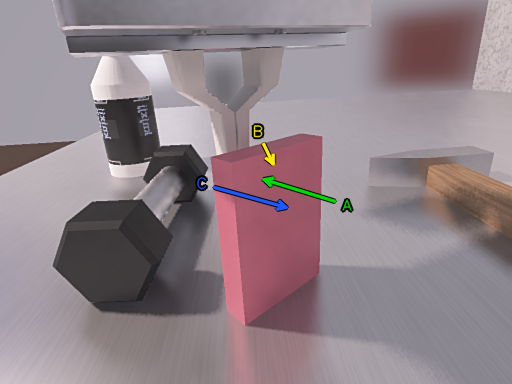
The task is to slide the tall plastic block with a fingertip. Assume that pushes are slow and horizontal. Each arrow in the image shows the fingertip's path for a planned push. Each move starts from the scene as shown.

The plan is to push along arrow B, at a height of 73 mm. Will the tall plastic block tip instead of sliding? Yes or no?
Yes

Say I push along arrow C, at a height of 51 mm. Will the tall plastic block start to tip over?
Yes
